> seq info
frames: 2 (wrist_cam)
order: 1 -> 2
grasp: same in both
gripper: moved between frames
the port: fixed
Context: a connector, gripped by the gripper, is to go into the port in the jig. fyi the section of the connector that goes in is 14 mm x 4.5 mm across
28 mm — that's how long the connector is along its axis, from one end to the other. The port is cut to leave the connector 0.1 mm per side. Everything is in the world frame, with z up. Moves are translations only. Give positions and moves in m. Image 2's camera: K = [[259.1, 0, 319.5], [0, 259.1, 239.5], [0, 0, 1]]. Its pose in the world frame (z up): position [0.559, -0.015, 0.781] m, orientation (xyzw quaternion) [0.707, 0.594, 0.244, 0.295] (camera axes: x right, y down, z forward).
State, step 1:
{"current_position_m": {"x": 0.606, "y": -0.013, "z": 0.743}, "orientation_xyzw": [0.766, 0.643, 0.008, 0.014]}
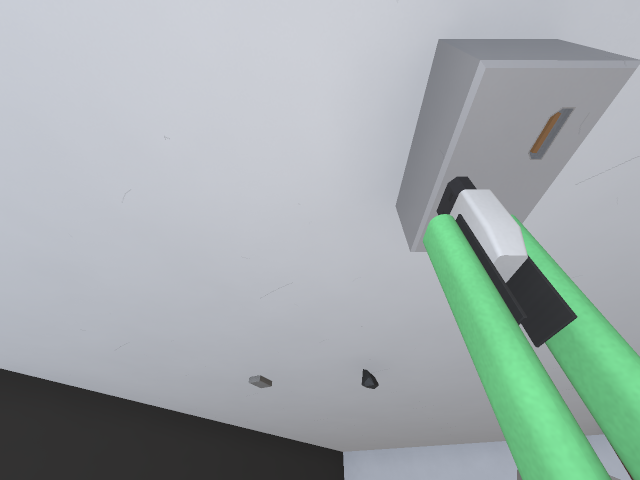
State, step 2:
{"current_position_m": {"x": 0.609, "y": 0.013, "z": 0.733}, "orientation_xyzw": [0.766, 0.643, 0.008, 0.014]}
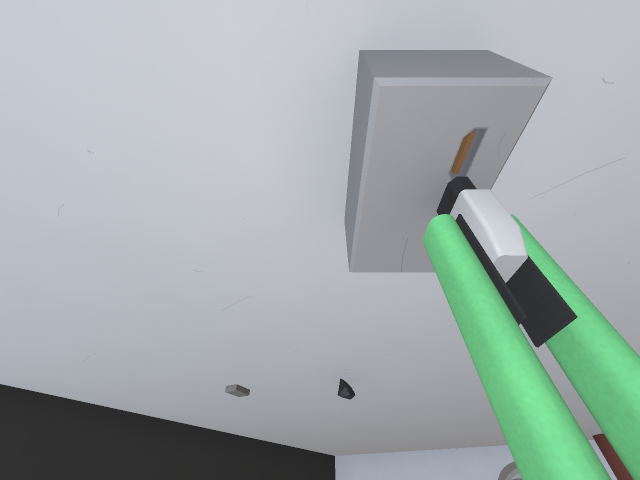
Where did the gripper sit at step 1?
{"x": 0.606, "y": -0.013, "z": 0.743}
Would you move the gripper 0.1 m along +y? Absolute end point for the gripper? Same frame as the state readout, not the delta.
{"x": 0.609, "y": 0.113, "z": 0.733}
